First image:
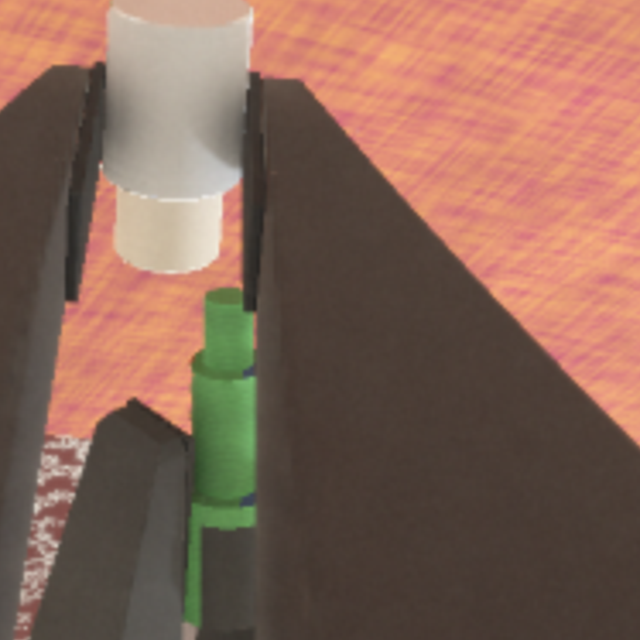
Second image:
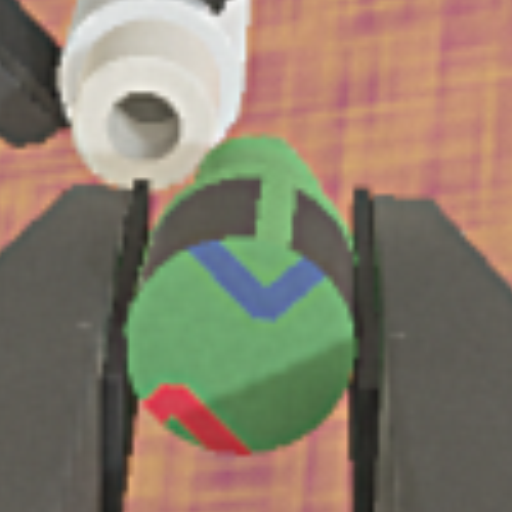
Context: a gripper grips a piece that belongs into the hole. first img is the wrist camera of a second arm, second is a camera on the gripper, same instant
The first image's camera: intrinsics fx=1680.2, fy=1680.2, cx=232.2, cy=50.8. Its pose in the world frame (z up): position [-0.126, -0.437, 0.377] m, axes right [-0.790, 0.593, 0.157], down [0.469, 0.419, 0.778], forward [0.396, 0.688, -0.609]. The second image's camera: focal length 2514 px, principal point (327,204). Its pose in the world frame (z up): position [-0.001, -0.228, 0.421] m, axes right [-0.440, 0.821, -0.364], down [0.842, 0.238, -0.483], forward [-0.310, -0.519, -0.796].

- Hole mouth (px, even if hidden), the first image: (166,251)
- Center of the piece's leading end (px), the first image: (228,295)
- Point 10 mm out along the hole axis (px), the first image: (161,347)
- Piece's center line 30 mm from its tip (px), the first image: (225,576)
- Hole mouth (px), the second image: (143,126)
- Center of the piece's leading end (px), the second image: (264,170)
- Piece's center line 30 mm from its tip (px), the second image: (242,331)
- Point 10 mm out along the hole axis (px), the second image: (133,186)
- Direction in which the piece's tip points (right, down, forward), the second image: [0.02, -0.30, 0.96]
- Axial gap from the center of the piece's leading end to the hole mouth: 6.8 mm
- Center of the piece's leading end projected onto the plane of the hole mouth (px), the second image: (266,129)
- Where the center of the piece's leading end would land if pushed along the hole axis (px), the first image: (233,231)
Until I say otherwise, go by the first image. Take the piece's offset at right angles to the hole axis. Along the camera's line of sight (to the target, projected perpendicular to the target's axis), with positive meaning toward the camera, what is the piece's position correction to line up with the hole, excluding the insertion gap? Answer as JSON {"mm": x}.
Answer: {"mm": 5.3}
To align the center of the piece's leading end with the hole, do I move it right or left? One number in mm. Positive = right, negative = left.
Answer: -6.1
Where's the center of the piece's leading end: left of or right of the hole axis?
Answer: Right
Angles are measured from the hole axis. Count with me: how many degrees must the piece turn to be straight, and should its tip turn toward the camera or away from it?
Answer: 6 degrees, toward the camera.
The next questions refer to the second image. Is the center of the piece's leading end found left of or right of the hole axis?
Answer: Right
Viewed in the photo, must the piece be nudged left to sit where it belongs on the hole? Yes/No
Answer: Yes
